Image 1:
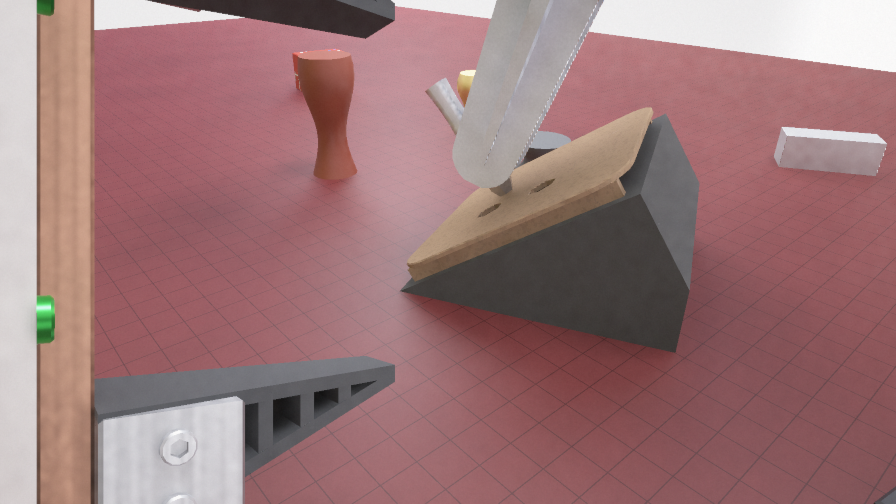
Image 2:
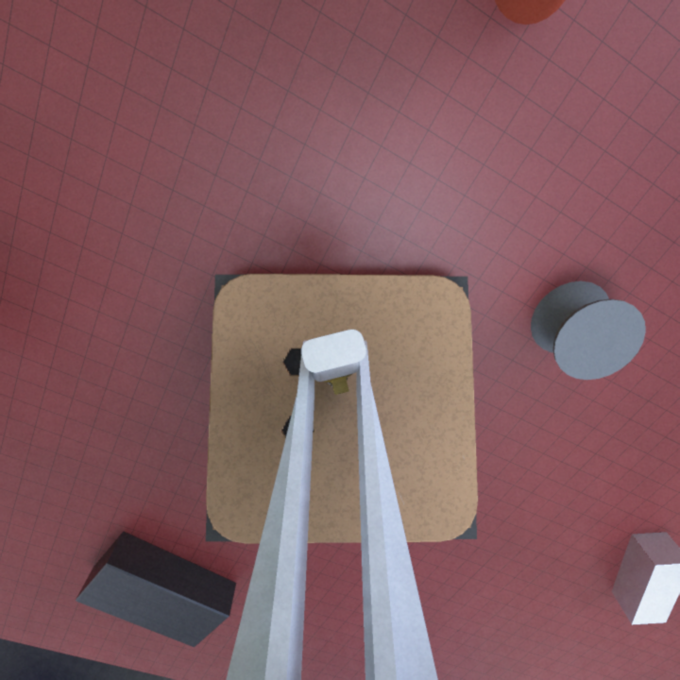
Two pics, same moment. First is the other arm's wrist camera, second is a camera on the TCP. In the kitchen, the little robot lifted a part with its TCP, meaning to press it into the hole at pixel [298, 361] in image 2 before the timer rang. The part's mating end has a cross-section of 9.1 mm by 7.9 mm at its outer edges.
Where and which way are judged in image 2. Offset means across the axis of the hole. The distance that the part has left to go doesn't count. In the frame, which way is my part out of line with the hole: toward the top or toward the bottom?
bottom
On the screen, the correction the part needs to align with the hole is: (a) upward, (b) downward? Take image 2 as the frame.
(a) upward
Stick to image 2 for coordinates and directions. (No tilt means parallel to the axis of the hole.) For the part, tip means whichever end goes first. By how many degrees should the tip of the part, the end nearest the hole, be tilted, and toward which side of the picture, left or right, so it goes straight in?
2° to the left
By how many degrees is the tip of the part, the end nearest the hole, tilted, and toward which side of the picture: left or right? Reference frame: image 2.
2° to the right
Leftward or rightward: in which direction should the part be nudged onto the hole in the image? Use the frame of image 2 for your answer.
Leftward
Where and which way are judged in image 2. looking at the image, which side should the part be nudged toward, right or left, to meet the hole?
left
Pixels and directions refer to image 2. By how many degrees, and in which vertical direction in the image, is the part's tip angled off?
4° down
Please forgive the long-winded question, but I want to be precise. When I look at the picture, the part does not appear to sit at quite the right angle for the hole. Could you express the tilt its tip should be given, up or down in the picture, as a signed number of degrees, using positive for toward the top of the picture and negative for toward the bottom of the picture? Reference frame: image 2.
+4°
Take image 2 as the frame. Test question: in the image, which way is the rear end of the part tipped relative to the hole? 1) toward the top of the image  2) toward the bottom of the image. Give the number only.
1
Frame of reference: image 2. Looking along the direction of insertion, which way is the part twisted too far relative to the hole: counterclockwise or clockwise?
counterclockwise
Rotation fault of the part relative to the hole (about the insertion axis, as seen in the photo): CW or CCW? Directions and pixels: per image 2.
CCW
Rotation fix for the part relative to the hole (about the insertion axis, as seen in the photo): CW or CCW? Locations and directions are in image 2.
CW
